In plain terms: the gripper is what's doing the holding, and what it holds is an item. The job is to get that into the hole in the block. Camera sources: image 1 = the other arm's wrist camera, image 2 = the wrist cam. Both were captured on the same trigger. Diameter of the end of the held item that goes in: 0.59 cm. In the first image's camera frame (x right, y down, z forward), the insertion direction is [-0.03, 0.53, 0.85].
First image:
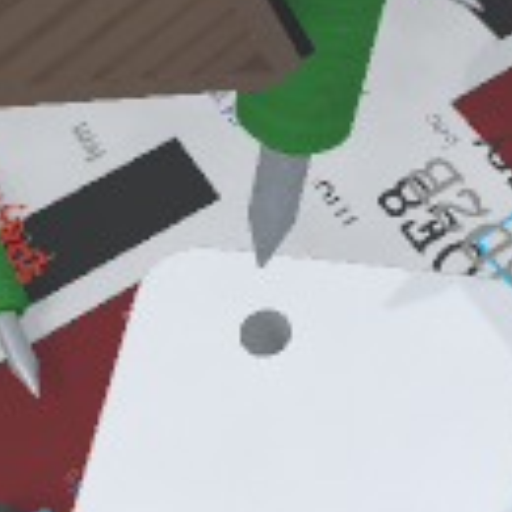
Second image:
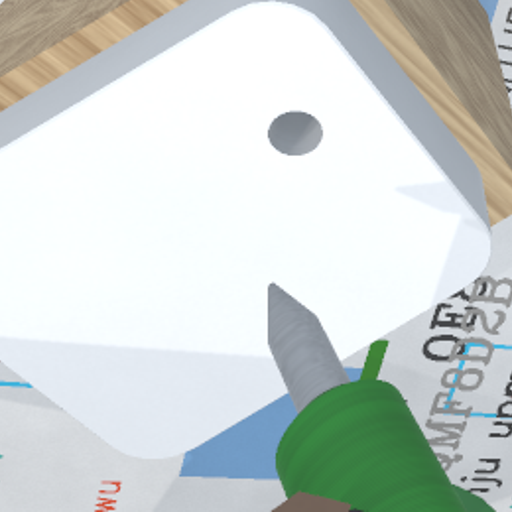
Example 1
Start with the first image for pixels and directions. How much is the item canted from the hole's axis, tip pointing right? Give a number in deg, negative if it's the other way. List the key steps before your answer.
Tip at x=261, y=265
30 mm back along its center line: x=302, y=76
If it were straight, that would be at x=225, y=127
The difference has a component of 89.2 px right
At about 9.46 px/mm, that's 89.2 / 9.46 = 9.4 mm
Its back end leans asin(9.4 / 30) = 18° that way, so its tip points left
Final answer: -18
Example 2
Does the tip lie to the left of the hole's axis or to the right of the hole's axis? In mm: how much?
1.8 mm right
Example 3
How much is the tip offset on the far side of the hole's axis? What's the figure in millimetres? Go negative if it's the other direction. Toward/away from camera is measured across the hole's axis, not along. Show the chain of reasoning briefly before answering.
The first image: tip at x=261, y=265, hole at x=265, y=332
The second image: tip at x=271, y=285, hole at x=295, y=133
Let g be the gap along the axis, d the offset away from the first image's camera, and s the offset to the right in the first image
s ≈ 1.8 mm
In the first image it looks 8.3 mm out along the axis: 0.44 g + 0.9 d - 0.01 s = 8.3
In the second image it looks 18.3 mm out along the axis: 0.53 g - 0.78 d + 0.33 s = 18.3
Solving: g = 27.3 mm, d = -4.1 mm
Final answer: -4.1
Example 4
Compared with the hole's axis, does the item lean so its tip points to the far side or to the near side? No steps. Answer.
Near side
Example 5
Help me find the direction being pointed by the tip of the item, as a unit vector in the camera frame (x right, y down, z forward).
[-0.27, 0.72, 0.64]
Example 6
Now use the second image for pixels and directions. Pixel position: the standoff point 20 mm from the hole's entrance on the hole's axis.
x=282, y=218
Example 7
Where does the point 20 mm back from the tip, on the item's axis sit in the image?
x=327, y=402
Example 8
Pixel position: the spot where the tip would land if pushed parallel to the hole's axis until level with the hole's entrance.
x=291, y=159
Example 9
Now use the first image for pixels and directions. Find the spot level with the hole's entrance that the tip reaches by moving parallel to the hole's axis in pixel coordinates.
x=283, y=354
